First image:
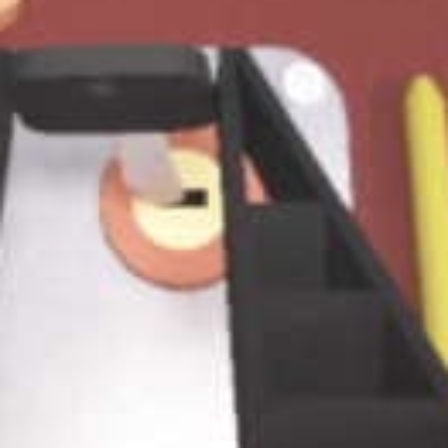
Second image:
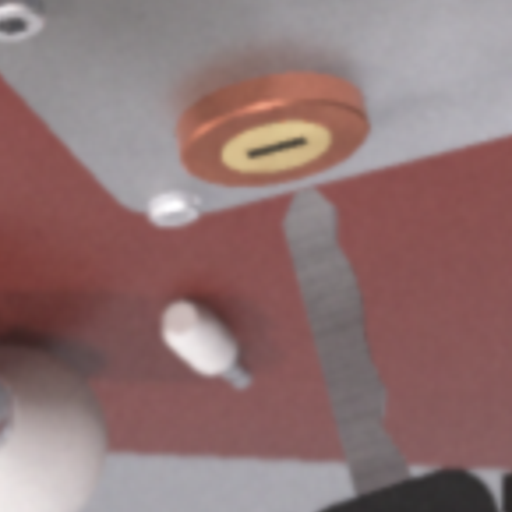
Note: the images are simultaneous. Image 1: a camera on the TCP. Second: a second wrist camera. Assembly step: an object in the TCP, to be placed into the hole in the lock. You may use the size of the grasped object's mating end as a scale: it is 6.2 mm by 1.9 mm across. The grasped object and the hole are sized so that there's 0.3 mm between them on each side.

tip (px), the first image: [160, 198]
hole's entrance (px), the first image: [181, 198]
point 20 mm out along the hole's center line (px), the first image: [176, 156]
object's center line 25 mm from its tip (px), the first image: [135, 142]
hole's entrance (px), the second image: [276, 147]
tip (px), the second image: [305, 192]
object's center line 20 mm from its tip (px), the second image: [352, 363]
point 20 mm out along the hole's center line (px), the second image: [308, 315]
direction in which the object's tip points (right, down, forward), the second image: [-0.28, -0.87, 0.41]
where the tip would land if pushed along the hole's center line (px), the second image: [294, 136]
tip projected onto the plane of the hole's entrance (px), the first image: [162, 211]
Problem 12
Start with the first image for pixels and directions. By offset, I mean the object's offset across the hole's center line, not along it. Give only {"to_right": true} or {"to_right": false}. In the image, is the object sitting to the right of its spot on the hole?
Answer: {"to_right": false}
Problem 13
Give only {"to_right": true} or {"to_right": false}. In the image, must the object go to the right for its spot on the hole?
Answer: {"to_right": true}
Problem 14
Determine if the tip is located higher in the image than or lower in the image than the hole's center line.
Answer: lower
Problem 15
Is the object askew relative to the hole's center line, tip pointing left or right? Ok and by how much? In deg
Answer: 4° right
